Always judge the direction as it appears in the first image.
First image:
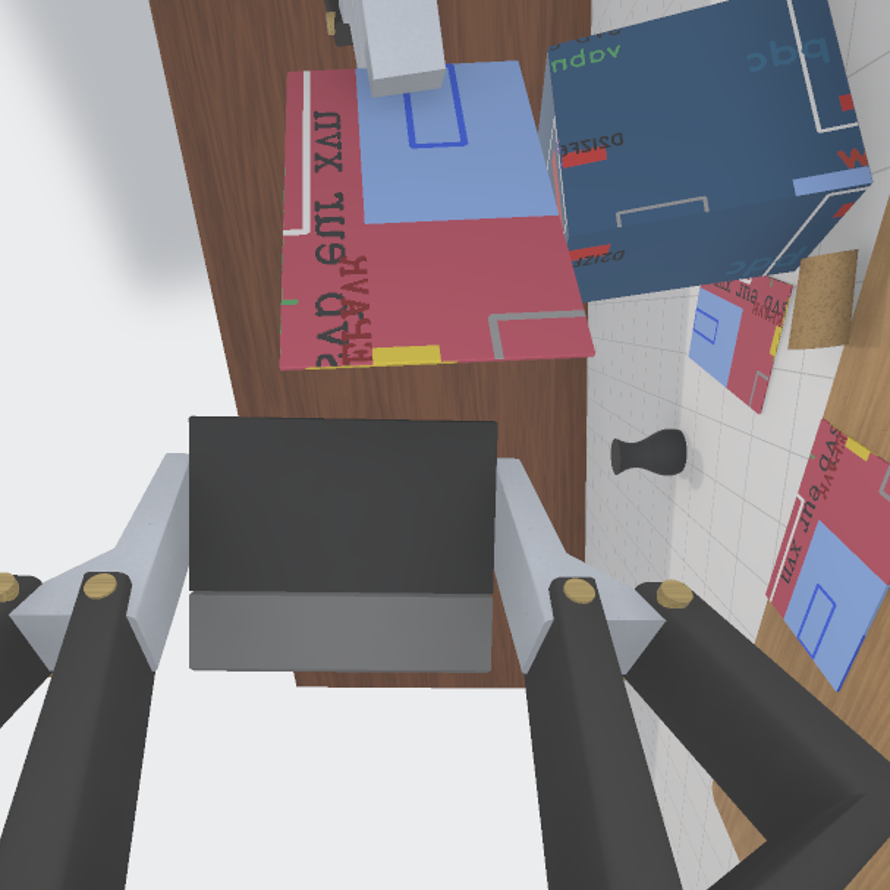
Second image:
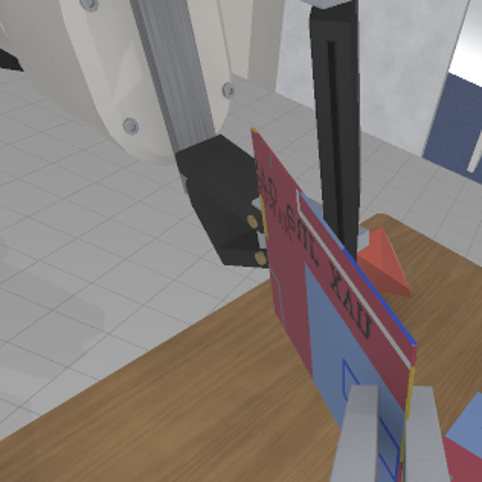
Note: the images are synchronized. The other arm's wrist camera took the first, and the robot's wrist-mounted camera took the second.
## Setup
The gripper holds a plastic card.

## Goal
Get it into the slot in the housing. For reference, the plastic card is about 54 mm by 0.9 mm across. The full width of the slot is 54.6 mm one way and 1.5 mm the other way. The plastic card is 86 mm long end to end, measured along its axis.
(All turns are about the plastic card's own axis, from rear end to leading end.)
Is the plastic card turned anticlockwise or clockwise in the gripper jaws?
anticlockwise
